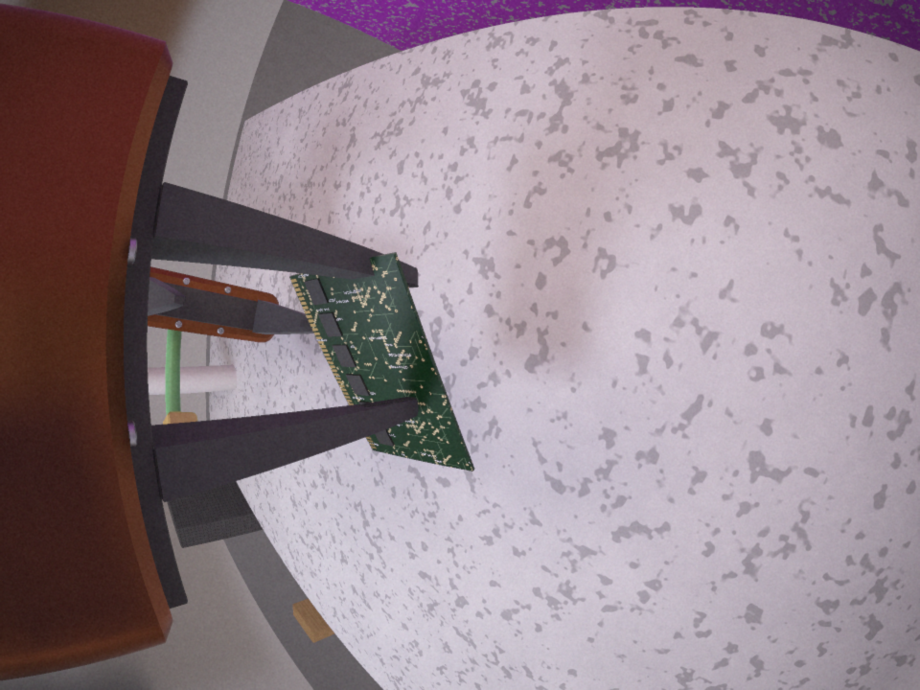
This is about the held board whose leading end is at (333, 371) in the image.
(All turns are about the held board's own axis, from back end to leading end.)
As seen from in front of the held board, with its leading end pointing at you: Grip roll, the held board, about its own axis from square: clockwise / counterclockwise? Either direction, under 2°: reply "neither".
clockwise

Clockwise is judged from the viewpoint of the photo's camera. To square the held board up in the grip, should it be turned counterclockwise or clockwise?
clockwise
